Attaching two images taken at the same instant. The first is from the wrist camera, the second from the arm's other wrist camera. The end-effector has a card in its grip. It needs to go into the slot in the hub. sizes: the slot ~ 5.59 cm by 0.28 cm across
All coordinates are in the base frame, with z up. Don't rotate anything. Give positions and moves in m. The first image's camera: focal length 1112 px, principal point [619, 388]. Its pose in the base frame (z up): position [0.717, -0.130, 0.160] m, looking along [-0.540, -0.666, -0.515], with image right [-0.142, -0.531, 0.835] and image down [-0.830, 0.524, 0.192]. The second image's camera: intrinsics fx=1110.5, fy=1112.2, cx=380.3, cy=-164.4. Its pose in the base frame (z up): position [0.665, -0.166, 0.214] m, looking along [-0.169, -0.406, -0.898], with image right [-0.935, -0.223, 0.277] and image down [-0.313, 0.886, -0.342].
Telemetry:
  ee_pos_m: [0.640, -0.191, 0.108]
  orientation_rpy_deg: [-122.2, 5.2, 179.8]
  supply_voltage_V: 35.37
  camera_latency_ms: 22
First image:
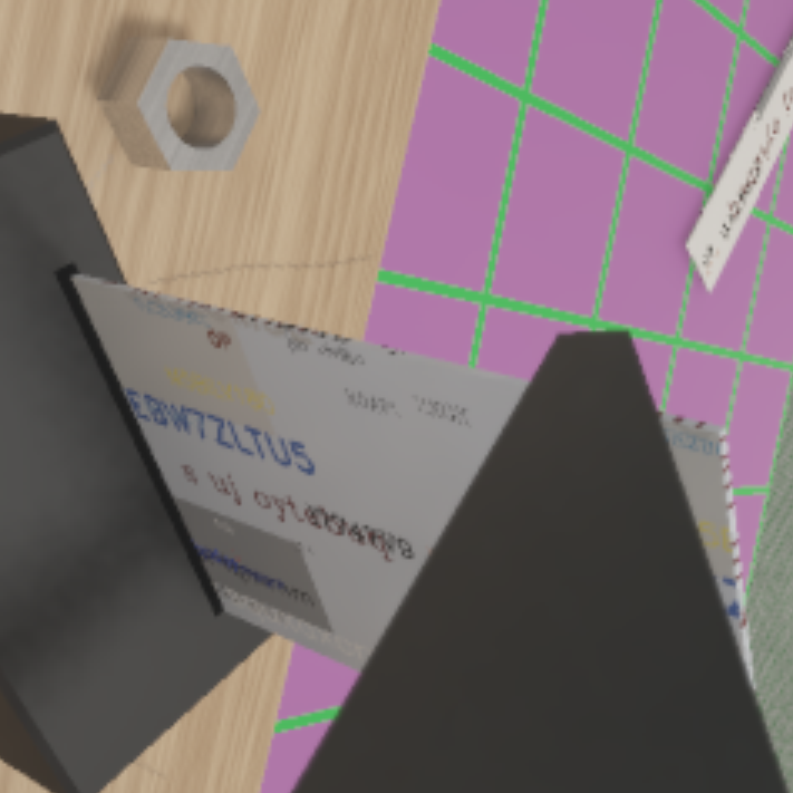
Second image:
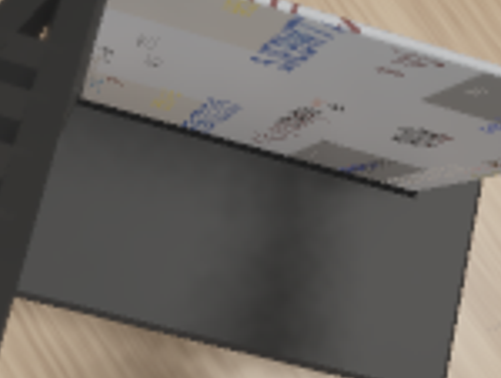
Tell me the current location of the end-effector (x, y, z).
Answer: [0.640, -0.191, 0.108]
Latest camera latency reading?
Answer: 22 ms
